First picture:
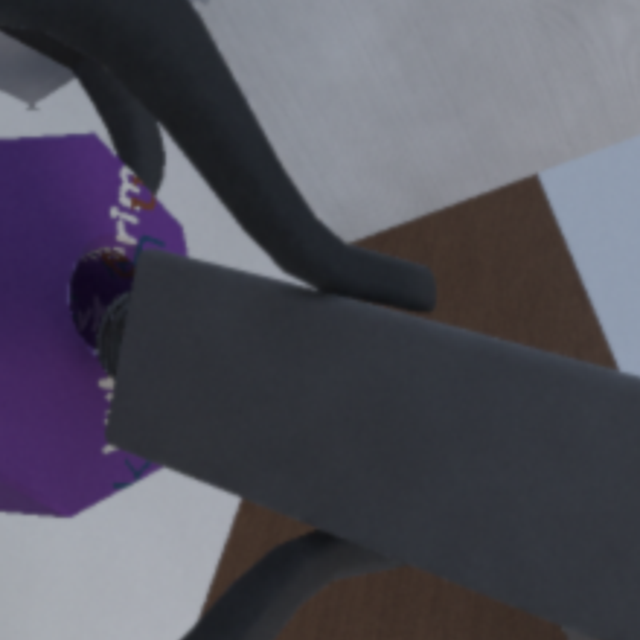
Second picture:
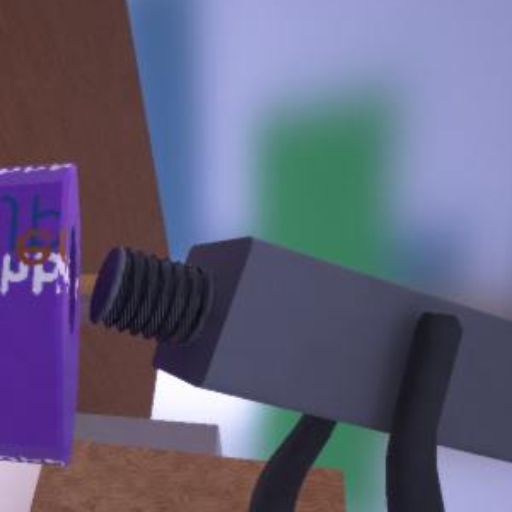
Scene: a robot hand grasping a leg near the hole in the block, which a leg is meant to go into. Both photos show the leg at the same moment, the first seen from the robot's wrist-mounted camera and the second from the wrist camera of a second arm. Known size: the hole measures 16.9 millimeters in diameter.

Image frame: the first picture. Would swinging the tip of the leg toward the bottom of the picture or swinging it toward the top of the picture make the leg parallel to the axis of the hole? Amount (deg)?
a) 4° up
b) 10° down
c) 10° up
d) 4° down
b
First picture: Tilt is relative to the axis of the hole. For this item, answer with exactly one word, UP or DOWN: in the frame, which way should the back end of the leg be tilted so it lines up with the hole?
UP
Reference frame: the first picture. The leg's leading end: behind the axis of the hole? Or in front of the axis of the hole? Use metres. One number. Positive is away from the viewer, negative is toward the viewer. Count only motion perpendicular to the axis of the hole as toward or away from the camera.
-0.001
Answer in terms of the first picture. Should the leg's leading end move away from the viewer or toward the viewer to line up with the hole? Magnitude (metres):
0.001 m away
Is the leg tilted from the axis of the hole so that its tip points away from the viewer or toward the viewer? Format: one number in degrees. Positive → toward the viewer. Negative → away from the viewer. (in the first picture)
-18
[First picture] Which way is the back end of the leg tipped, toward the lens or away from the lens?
Toward the lens
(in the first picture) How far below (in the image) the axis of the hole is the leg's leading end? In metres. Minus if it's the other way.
0.006
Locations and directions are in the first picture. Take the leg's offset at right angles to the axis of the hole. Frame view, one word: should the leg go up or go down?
up
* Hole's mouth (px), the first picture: (119, 301)
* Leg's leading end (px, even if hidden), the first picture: (141, 339)
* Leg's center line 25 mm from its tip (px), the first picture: (235, 369)
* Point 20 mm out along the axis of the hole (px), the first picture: (221, 294)
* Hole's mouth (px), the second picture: (72, 281)
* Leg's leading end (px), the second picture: (103, 284)
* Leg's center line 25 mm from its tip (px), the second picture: (232, 320)
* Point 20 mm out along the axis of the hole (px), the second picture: (193, 280)
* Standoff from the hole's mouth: 0.005 m
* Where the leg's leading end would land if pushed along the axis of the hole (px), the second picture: (74, 284)
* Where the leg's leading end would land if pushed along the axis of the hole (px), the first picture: (115, 340)
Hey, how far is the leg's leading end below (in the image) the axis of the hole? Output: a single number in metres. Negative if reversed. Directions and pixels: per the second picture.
0.001
